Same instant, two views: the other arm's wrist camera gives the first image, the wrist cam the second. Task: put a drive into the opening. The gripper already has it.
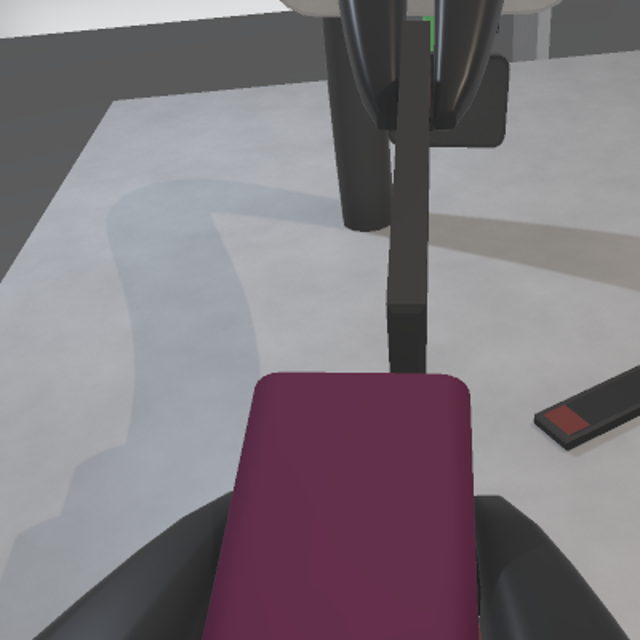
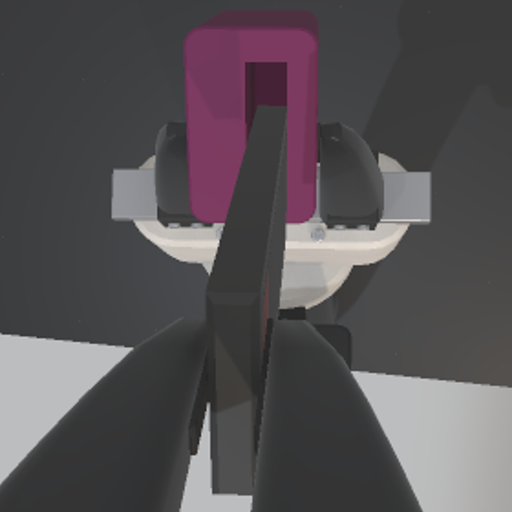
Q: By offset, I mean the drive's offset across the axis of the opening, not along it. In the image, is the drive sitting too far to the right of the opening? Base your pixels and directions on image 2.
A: Yes
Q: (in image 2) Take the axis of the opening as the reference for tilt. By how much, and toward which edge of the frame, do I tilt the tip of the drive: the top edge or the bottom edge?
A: 4° toward the bottom edge
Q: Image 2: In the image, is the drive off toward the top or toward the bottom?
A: Bottom
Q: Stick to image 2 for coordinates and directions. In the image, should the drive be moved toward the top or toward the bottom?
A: Top
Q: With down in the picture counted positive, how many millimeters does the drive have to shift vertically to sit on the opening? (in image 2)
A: -5.0 mm
